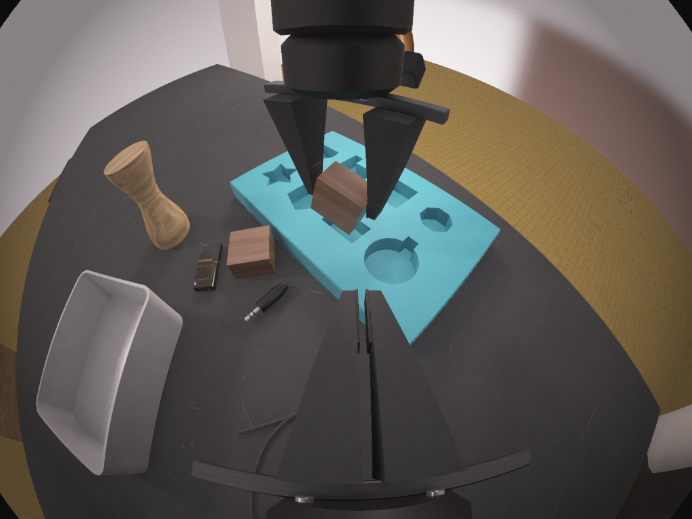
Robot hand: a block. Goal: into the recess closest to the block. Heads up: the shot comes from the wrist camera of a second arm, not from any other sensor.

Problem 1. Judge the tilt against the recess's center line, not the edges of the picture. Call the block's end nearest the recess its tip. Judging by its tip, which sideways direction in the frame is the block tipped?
Left
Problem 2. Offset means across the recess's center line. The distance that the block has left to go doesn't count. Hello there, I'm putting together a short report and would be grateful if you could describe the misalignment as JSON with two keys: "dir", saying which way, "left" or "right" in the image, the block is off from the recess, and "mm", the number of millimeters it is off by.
{"dir": "left", "mm": 6}
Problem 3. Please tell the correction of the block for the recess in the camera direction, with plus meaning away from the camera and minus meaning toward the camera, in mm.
+5 mm
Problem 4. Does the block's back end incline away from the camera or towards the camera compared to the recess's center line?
towards
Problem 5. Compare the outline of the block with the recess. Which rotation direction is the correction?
Clockwise
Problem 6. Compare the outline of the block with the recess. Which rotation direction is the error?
Counterclockwise
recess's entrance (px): [345, 223]
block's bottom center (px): [337, 212]
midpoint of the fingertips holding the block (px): [343, 203]
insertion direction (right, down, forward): [0.00, 0.57, 0.82]
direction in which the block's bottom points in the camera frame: [-0.22, 0.37, 0.90]
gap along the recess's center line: 18 mm
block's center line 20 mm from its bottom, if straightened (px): [336, 190]
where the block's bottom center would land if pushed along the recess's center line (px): [338, 229]
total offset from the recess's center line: 8 mm
